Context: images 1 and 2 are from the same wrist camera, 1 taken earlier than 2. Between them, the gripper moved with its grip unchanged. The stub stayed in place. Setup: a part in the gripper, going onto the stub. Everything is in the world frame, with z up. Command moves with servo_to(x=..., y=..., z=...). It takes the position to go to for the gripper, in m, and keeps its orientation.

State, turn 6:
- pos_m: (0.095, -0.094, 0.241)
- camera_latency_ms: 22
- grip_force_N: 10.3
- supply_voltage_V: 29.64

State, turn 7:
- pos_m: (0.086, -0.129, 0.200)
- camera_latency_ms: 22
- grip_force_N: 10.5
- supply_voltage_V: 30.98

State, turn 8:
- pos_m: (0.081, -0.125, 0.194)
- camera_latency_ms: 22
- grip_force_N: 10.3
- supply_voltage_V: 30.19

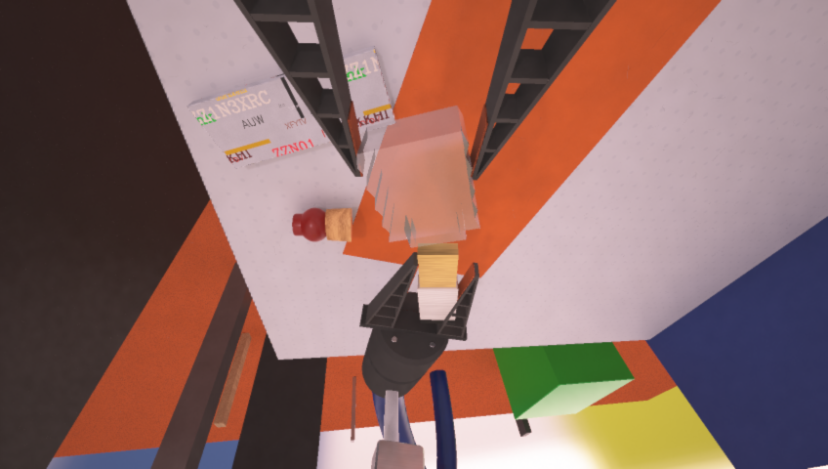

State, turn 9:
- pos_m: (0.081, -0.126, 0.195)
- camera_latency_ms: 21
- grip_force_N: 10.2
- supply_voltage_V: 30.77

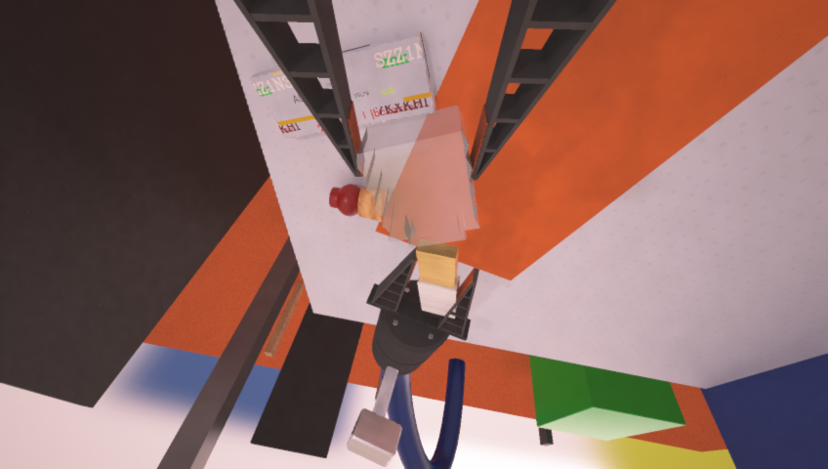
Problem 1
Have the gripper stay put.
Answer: servo_to(x=0.081, y=-0.126, z=0.195)

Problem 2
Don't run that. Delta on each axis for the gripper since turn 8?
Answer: (0.000, -0.001, 0.001)
